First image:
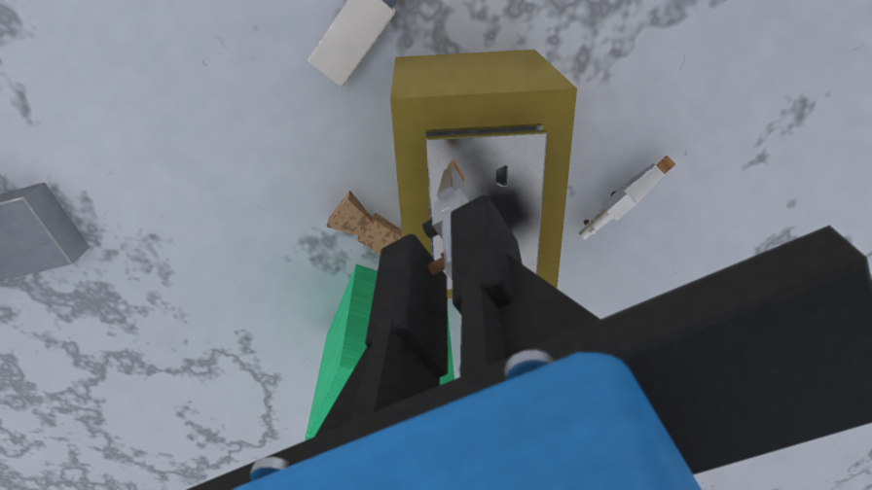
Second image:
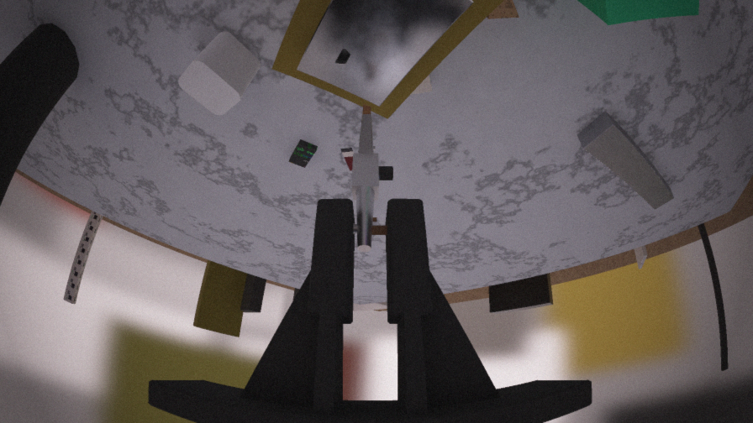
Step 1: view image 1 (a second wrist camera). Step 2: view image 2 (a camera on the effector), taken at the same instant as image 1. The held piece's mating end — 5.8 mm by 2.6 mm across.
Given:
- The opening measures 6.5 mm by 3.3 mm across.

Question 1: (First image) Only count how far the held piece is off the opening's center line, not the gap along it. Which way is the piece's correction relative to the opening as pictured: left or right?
Right
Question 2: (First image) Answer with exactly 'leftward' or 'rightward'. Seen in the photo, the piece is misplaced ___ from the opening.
leftward
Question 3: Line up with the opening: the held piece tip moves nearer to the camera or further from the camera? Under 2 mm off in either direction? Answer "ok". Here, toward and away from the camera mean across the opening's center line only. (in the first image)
further
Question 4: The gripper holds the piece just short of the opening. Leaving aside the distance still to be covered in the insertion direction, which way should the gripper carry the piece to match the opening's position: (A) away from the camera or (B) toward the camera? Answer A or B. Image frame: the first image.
A
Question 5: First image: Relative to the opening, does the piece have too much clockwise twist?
No.
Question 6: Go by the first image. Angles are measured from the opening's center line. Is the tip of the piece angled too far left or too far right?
Too far right
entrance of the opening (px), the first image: (501, 176)
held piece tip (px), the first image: (454, 169)
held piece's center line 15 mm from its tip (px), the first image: (454, 194)
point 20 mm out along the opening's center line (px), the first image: (513, 207)
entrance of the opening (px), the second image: (343, 57)
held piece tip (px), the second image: (367, 110)
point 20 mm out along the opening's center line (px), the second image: (333, 92)
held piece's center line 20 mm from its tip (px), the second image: (366, 156)
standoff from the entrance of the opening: 11.4 mm
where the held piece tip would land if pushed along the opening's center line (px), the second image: (369, 90)
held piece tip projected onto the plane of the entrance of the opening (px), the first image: (451, 154)
